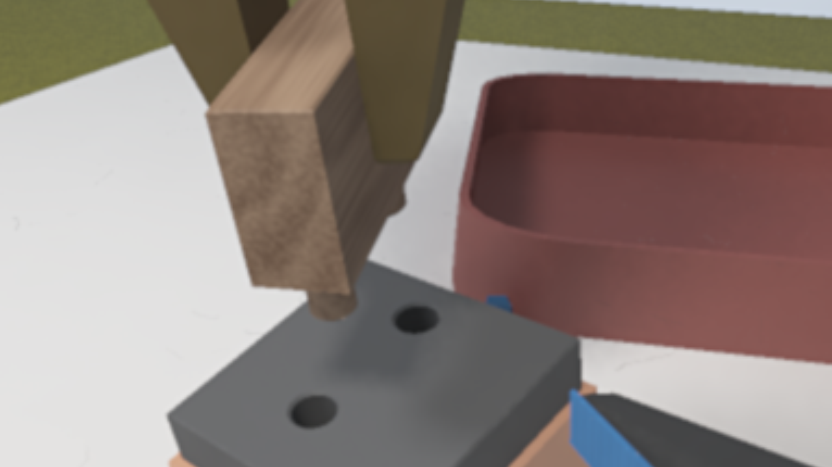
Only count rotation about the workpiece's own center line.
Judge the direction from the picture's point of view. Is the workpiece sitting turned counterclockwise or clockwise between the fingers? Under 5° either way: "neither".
neither

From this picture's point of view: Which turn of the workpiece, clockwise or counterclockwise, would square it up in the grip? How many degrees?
0°
